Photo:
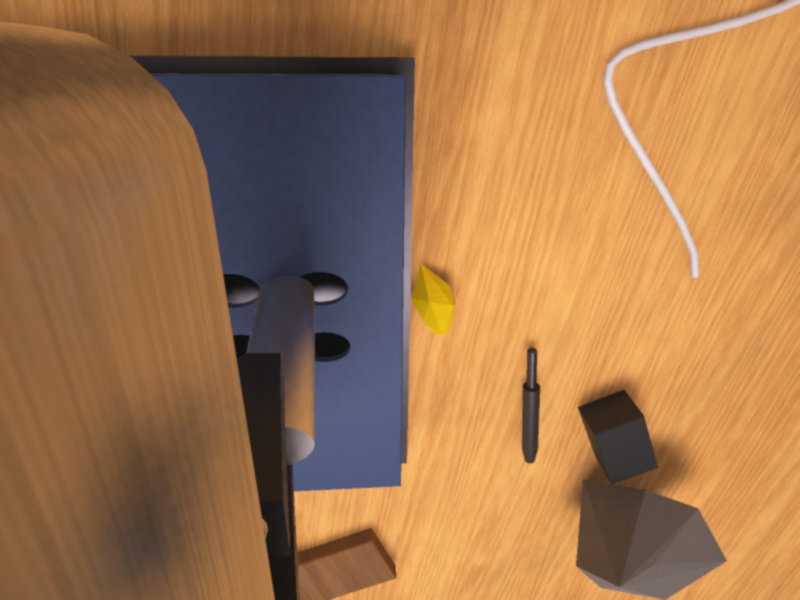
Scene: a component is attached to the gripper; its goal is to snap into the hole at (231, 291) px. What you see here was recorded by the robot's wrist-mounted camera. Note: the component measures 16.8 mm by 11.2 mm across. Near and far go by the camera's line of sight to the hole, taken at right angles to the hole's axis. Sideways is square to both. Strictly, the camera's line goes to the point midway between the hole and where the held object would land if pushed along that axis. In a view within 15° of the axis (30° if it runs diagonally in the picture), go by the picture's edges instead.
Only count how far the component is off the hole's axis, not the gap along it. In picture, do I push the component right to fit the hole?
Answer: No
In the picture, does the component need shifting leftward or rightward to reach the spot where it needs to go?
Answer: It needs shifting leftward.
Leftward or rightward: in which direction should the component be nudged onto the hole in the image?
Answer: Leftward
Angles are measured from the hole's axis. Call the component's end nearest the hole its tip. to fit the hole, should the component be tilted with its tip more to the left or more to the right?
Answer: right
